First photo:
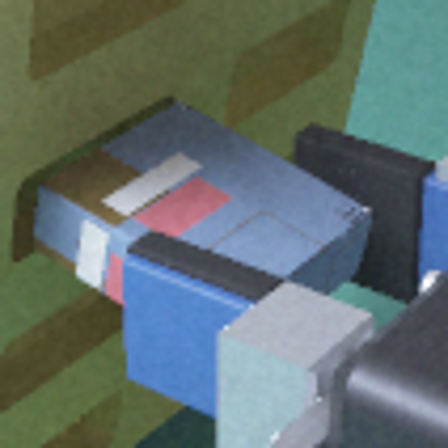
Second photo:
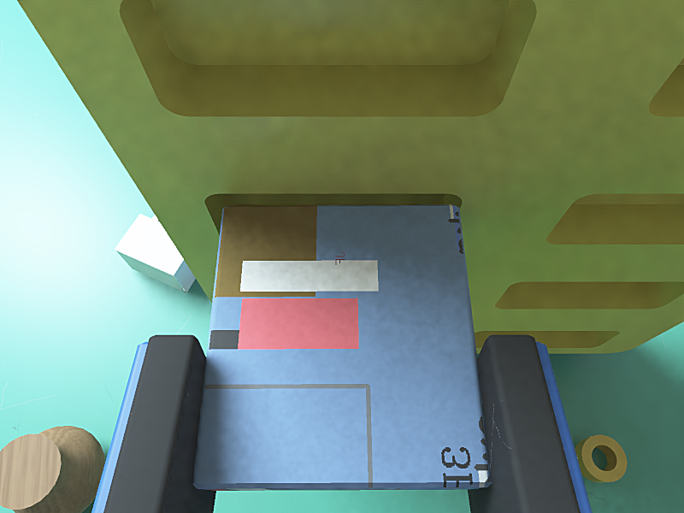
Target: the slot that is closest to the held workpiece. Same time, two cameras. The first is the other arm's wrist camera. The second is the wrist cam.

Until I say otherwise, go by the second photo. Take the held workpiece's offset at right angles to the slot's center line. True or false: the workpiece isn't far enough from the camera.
True
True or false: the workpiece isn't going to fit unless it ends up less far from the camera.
False
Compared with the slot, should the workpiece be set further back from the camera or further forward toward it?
Further back
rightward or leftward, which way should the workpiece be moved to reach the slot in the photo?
leftward
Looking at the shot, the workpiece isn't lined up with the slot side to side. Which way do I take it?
Left
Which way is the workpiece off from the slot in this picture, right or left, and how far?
Right, 1.3 mm
